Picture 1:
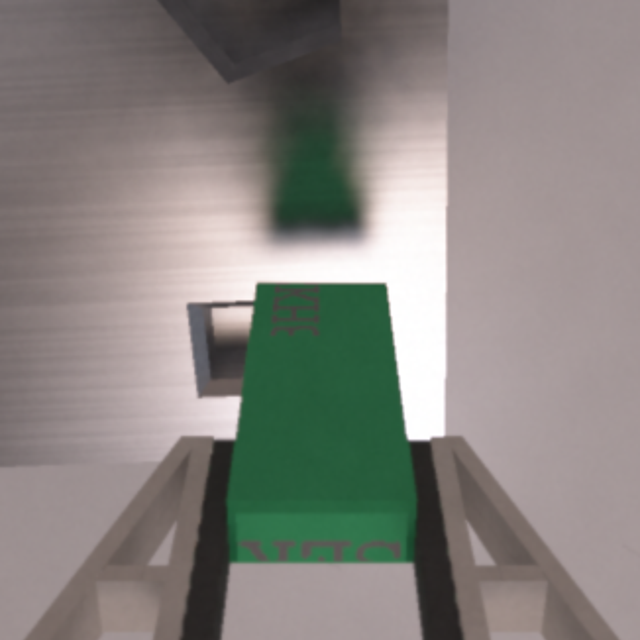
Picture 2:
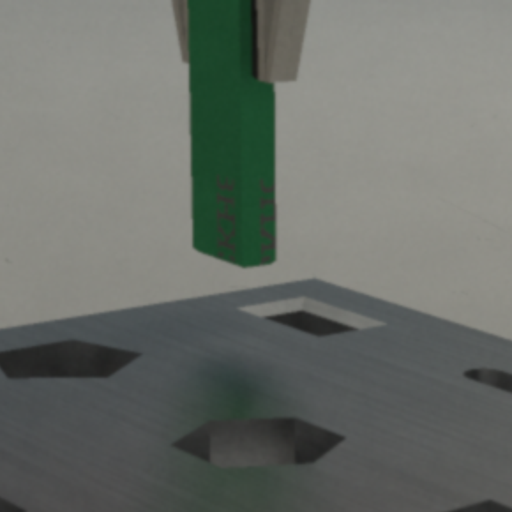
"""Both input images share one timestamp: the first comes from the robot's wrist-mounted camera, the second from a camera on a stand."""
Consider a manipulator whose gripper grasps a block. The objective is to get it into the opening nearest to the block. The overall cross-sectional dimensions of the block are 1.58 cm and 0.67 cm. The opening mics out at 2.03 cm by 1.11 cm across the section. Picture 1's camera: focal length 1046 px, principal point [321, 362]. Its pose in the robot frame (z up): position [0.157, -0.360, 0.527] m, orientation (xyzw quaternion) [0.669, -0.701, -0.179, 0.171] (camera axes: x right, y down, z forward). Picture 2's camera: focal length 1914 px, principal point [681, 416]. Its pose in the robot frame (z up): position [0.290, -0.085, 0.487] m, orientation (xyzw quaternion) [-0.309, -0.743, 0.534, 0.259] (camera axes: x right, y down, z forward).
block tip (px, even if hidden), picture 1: [321, 303]
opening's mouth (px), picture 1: [279, 348]
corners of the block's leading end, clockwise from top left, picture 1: [262, 284], [380, 284], [379, 322], [264, 322]
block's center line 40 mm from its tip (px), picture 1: [321, 496]
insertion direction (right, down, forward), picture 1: [0.00, -0.48, 0.88]
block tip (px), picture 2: [234, 258]
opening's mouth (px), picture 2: [311, 316]
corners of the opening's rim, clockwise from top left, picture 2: [251, 308], [302, 300], [372, 323], [321, 333]
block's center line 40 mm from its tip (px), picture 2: [230, 23]
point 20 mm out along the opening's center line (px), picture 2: [311, 204]
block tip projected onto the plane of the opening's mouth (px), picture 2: [235, 318]
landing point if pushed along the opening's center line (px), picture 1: [321, 268]
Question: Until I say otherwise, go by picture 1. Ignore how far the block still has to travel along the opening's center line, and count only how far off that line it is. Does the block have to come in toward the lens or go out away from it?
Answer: out
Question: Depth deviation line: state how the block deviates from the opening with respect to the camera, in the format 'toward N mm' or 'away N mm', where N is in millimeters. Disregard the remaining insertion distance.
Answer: toward 12.1 mm
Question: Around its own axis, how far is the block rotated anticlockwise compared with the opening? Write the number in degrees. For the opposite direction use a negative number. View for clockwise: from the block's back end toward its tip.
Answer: -2.6
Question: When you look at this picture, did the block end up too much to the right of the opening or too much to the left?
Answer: right
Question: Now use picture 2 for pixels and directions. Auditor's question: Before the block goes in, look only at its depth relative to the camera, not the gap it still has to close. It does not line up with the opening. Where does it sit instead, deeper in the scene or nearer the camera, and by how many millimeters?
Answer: Nearer the camera, 1.6 mm
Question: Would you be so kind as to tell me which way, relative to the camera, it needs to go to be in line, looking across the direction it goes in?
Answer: Away from the camera
